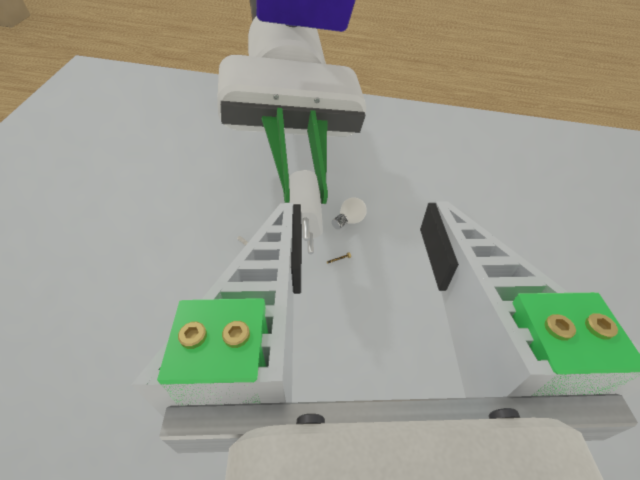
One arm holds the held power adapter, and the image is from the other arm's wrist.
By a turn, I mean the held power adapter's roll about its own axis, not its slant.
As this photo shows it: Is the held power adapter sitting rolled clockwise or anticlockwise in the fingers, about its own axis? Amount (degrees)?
anticlockwise, 18°
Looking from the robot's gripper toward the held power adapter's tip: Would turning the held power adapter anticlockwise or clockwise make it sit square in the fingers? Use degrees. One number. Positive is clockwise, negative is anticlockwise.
-18
